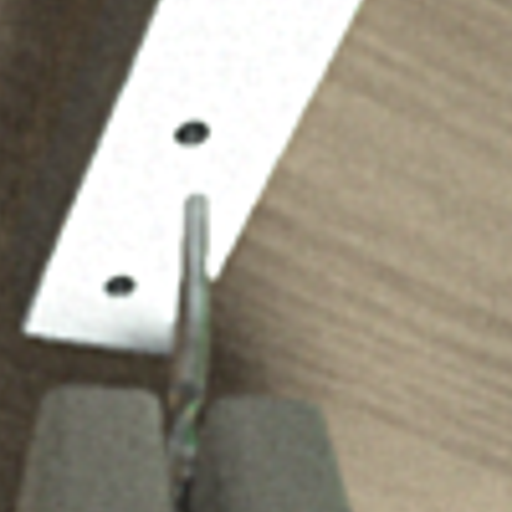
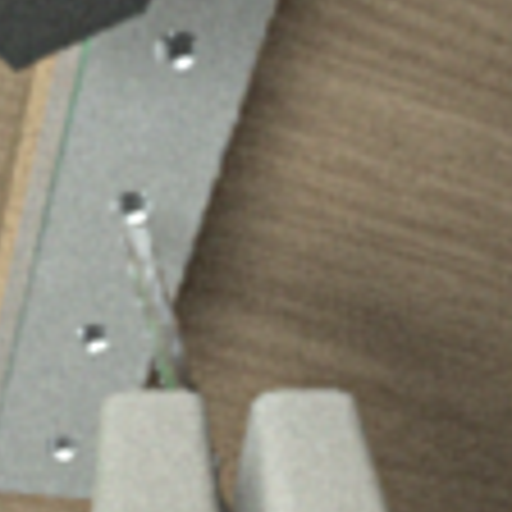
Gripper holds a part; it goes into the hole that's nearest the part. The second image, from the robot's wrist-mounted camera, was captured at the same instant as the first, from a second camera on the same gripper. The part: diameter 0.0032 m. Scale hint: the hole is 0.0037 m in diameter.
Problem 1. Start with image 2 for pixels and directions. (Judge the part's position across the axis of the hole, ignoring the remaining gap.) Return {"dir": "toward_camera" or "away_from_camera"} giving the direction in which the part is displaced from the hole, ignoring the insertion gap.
{"dir": "toward_camera"}
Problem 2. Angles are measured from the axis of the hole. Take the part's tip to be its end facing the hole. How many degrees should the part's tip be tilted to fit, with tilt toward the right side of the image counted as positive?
8°
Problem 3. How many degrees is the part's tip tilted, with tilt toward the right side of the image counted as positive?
-8°
